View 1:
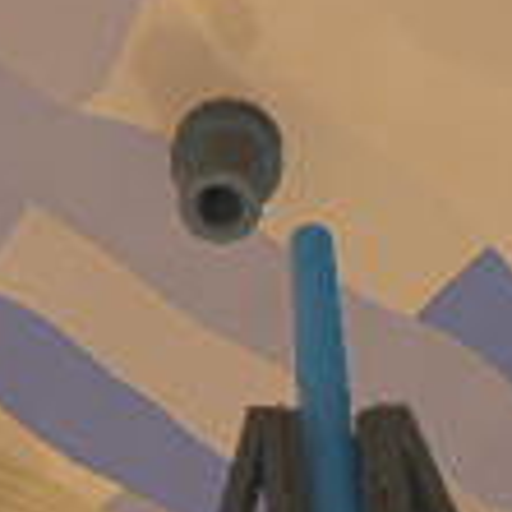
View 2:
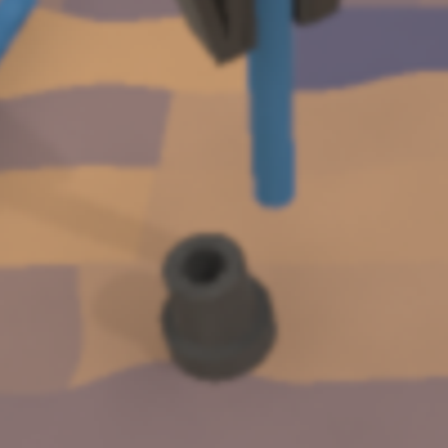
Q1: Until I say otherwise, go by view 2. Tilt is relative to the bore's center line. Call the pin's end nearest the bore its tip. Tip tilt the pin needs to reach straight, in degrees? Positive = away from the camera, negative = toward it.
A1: -4°

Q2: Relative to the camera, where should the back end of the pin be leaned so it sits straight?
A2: Away from the camera

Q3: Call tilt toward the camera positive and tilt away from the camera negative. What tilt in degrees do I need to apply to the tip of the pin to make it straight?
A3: +4°

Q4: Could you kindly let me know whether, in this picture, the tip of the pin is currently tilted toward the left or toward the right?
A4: The tip is tilted toward the left.

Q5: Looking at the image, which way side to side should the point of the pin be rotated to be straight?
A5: Right

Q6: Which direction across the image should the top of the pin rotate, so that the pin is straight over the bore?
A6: Left

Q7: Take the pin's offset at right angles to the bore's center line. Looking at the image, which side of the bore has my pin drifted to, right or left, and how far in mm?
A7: Right, 10.2 mm

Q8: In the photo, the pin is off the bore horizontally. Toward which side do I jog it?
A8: The left side

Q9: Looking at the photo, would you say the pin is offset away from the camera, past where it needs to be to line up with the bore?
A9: Yes

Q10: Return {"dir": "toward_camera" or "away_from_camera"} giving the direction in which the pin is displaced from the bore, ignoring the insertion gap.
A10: {"dir": "away_from_camera"}

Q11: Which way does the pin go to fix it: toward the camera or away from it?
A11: Toward the camera, 3.1 mm.
